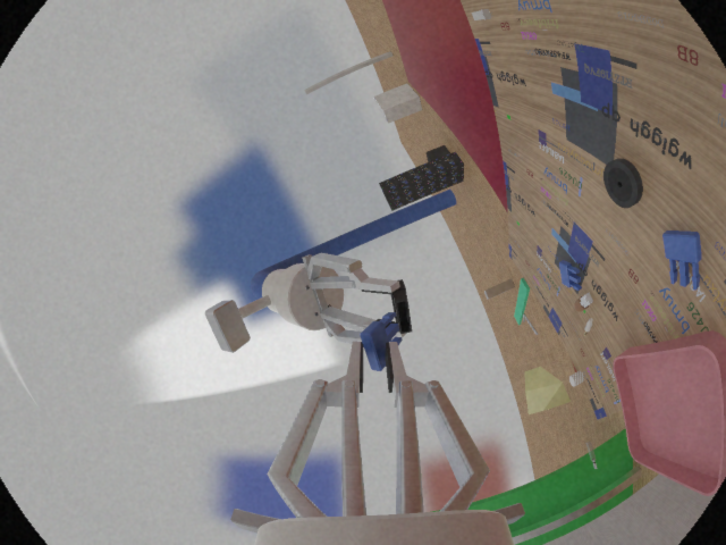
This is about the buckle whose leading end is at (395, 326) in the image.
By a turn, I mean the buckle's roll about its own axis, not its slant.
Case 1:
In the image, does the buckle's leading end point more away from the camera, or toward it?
Away
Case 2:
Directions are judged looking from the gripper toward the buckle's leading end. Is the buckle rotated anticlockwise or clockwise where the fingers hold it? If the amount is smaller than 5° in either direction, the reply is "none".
Anticlockwise
